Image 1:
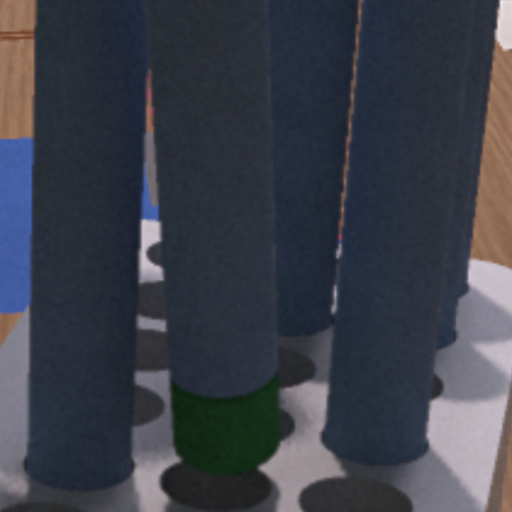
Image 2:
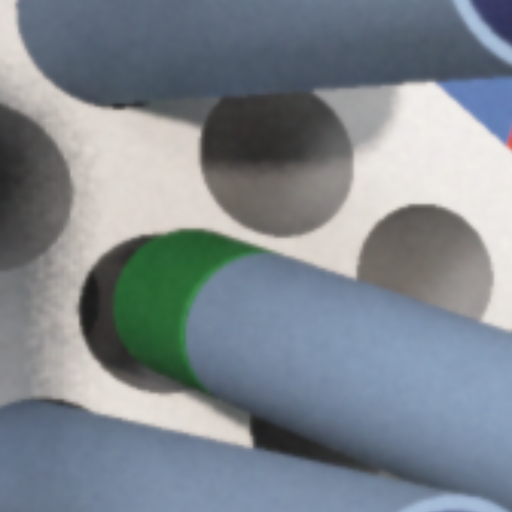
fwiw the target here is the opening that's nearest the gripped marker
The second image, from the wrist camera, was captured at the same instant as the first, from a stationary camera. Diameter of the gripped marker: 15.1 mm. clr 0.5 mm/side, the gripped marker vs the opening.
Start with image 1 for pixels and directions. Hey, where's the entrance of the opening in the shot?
[215, 483]
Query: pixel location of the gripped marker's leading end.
[227, 447]
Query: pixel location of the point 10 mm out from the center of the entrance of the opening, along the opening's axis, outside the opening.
[219, 421]
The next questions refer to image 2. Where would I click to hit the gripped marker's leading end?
[186, 302]
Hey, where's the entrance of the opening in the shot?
[165, 314]
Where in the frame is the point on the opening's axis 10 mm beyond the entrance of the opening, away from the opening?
[206, 319]
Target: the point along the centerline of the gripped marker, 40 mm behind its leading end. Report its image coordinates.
[425, 393]
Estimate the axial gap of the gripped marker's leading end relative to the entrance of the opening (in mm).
5.6 mm
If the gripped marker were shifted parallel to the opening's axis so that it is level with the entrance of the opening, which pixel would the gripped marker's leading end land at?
[163, 299]
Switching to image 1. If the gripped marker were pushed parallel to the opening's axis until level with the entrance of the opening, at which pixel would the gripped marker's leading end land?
[224, 481]
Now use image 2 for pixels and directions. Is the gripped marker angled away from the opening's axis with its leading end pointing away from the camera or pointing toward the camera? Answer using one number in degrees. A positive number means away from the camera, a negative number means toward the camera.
-7
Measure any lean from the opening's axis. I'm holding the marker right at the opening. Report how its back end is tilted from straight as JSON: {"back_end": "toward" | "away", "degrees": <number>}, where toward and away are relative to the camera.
{"back_end": "away", "degrees": 7}
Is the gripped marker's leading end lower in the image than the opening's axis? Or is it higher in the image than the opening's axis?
Higher
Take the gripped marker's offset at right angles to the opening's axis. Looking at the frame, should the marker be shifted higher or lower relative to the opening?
Lower
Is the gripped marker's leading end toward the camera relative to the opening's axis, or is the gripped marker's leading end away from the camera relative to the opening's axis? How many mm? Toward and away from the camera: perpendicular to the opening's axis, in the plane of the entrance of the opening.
Toward, 0.2 mm
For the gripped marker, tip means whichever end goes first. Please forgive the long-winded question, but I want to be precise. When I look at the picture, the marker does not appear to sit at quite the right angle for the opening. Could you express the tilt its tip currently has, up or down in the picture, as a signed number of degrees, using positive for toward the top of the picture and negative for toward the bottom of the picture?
+8°
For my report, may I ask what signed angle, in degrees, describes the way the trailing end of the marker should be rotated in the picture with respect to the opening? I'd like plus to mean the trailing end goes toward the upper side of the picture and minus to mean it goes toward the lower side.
+8°
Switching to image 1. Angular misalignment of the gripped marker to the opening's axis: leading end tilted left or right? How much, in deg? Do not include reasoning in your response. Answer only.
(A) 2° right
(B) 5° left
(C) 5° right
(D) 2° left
C
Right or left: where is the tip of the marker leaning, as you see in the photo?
right
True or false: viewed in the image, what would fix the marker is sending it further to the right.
False
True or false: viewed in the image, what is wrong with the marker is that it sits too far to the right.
True
